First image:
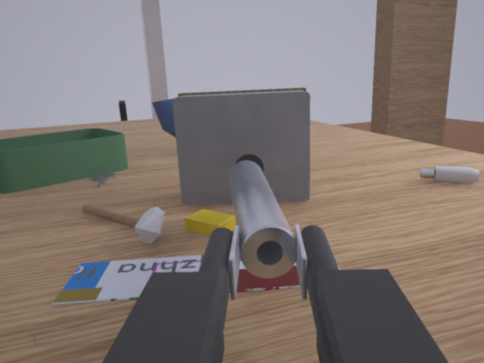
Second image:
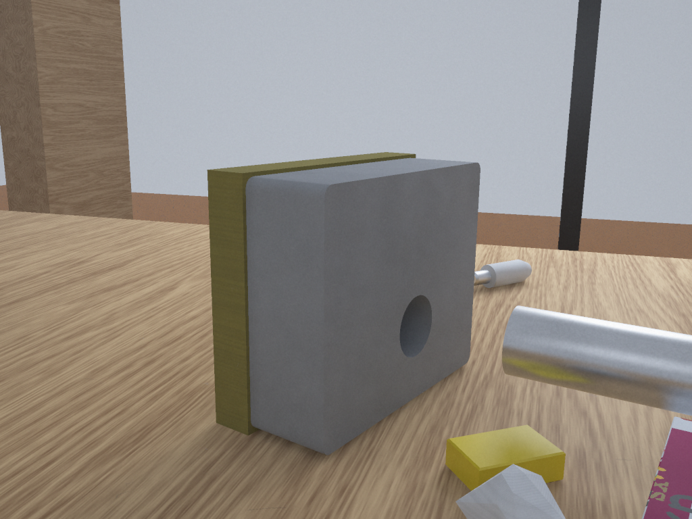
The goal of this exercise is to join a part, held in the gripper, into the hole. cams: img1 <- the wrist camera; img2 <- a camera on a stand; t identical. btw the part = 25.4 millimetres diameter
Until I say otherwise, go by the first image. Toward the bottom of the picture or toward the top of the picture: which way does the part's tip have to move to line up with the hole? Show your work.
Tip at x=245, y=176, hole at x=249, y=168
Gap along the axis ≈ 41.8 mm
Pushed straight in, it lands at x=246, y=164
Its miss has a component of 4.6 px toward the top of the picture
Scale that way ≈ 1.13 px/mm
Offset = 4.6 / 1.13 = 4.1 mm
=> down
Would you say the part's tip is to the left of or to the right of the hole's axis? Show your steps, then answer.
Tip at x=245, y=176, hole at x=249, y=168
Gap along the axis ≈ 41.8 mm
Pushed straight in, it lands at x=246, y=164
Its miss has a component of 2.7 px to the left
Scale that way ≈ 1.17 px/mm
Offset = 2.7 / 1.17 = 2.3 mm
=> left
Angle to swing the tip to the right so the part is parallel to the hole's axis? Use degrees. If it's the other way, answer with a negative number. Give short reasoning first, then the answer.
Tip at x=245, y=176
50 mm back along its center line: x=252, y=198
If it were straight, that would be at x=244, y=197
The difference has a component of 7.7 px to the right
At about 1.61 px/mm, that's 7.7 / 1.61 = 4.8 mm
Its rear end leans asin(4.8 / 50) = 6° that way, so its tip points to the left
=> +6
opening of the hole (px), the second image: x=416, y=326
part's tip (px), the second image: x=513, y=340
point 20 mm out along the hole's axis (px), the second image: x=461, y=336
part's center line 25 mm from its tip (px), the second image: x=584, y=354
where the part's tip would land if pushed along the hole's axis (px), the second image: x=414, y=317
